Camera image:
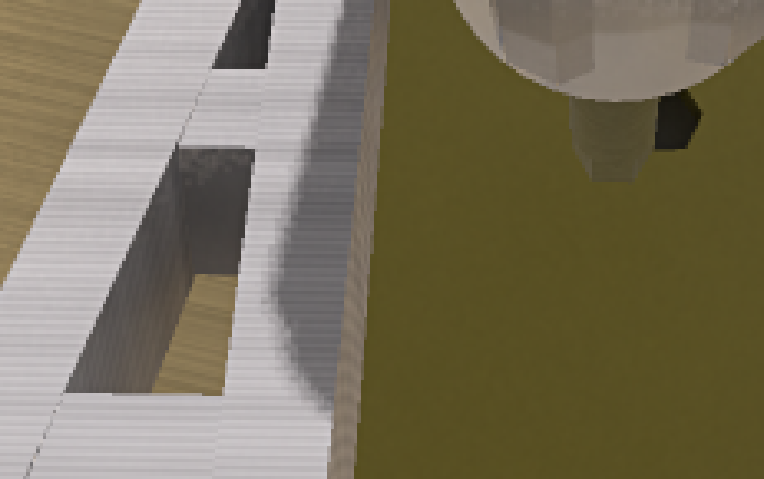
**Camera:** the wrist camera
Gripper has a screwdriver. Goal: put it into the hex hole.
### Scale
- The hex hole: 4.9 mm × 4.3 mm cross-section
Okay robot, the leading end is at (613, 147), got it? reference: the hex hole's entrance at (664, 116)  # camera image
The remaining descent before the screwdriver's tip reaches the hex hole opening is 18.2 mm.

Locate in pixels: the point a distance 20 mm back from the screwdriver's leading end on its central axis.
(614, 94)

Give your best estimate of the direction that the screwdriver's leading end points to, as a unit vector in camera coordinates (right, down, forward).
[0.00, 0.25, 0.97]

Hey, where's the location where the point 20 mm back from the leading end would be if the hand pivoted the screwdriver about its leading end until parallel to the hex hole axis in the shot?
(627, 102)

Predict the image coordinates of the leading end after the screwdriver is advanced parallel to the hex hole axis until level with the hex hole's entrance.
(602, 180)

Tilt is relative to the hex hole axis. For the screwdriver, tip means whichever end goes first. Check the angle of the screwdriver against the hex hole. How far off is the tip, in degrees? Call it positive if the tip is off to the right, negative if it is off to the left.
+2°

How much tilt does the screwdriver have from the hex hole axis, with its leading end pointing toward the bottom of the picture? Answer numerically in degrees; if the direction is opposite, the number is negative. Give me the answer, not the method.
+1

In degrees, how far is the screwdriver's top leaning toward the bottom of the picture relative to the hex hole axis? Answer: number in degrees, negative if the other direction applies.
-1

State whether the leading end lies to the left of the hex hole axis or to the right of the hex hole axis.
left

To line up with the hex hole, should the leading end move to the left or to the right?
right

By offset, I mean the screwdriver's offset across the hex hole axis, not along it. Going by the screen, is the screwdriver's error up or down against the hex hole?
The error is down on the screen.

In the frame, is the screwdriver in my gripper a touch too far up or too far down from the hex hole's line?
down

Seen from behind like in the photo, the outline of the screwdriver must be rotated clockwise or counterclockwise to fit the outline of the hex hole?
counterclockwise
